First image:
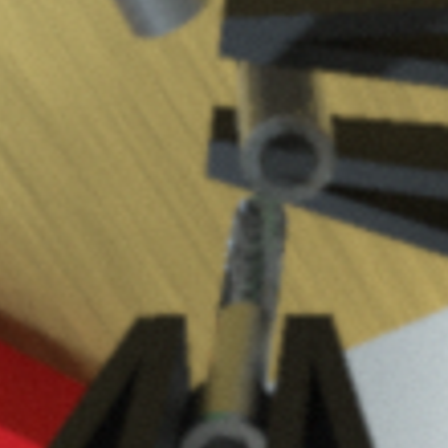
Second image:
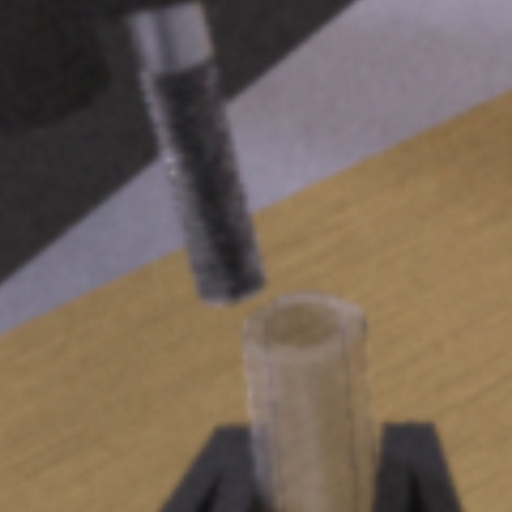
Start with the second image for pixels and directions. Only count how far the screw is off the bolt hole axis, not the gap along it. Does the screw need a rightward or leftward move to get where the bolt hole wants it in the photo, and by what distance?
Rightward, 5 mm

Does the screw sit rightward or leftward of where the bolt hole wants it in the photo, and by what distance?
Leftward, 5 mm

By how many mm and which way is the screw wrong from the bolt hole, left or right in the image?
5 mm left

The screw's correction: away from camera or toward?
Toward the camera.

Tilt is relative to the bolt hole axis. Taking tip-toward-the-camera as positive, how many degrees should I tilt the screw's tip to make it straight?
-7 degrees

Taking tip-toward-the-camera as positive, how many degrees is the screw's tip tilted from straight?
7 degrees

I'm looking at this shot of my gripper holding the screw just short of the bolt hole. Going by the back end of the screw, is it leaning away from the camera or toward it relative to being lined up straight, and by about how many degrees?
Away from the camera, 7°

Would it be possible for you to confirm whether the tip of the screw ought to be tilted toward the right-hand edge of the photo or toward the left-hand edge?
It ought to be tilted toward the left-hand edge.
